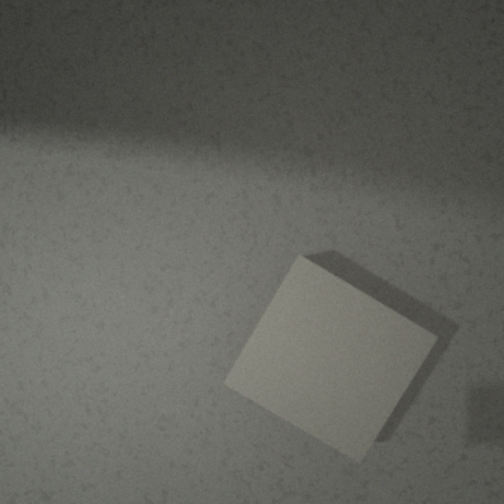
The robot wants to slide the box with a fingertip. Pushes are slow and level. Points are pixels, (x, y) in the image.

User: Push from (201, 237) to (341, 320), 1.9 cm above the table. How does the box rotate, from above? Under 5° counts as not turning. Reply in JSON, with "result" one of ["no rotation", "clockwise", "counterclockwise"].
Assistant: {"result": "clockwise"}
